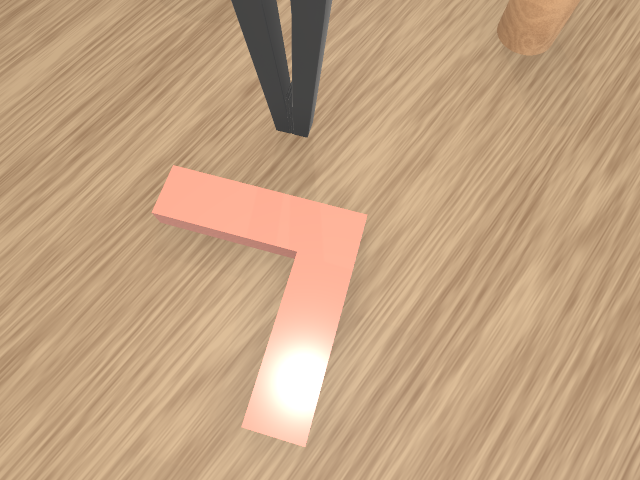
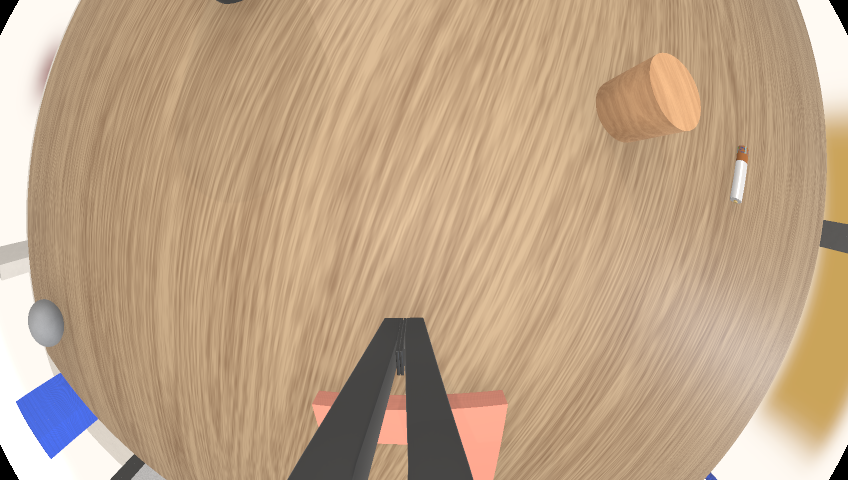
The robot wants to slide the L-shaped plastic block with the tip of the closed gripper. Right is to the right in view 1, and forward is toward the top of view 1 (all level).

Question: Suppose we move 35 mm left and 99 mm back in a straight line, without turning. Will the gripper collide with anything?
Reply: Yes
